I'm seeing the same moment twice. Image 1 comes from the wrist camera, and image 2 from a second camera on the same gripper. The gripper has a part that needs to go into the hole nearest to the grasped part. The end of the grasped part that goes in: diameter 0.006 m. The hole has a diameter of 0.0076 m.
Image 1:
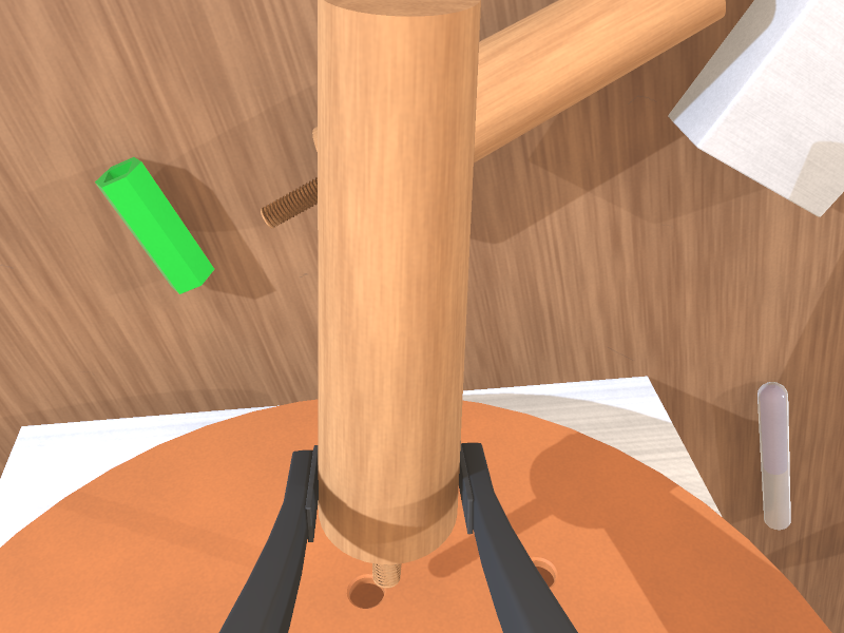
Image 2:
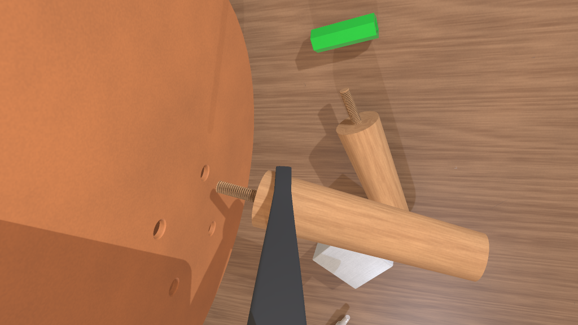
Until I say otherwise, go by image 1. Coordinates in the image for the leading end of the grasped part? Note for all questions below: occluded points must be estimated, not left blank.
x=386, y=576
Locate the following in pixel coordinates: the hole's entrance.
x=366, y=591
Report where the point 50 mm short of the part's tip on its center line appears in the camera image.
x=390, y=397
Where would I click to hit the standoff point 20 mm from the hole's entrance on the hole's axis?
x=362, y=531
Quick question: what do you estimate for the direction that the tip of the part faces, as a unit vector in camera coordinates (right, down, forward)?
[-0.04, 0.81, 0.59]
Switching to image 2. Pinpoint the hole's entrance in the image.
x=205, y=173
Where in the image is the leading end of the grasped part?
x=218, y=186
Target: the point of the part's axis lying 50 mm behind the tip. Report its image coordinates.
x=321, y=214
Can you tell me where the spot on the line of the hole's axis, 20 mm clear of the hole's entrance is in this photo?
x=244, y=182
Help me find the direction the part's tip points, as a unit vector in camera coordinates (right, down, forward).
[-0.95, -0.24, 0.19]
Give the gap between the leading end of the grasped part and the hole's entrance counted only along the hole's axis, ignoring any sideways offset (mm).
7.5 mm
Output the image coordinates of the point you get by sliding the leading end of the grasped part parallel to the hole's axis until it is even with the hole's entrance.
x=203, y=183
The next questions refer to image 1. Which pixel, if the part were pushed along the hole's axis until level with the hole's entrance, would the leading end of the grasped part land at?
x=387, y=598
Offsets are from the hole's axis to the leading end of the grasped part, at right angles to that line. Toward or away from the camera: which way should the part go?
Away from the camera
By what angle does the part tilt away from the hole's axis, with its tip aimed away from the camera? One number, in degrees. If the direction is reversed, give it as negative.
0
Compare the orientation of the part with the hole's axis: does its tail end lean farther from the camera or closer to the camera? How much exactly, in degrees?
0 degrees
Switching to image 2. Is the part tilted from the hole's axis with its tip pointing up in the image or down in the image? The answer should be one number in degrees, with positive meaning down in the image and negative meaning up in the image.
-2
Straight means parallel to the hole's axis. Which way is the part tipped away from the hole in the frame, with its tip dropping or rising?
rising
